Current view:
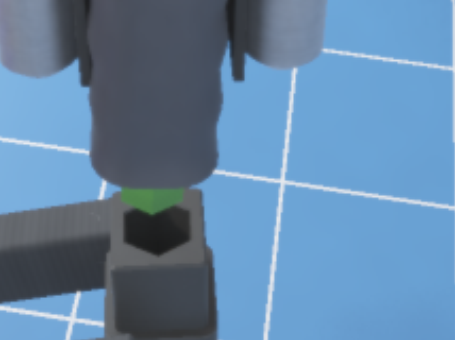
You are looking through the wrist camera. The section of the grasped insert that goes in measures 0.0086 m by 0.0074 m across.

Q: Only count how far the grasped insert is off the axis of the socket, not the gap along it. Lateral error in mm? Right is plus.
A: -0.6 mm
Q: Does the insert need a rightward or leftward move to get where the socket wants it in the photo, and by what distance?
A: Rightward, 0.6 mm
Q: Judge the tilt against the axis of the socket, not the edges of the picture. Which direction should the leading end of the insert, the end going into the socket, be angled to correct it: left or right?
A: right
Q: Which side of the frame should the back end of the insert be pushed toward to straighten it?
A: Left
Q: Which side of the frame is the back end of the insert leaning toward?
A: Right
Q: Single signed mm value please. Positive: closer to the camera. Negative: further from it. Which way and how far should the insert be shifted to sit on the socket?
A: -4.2
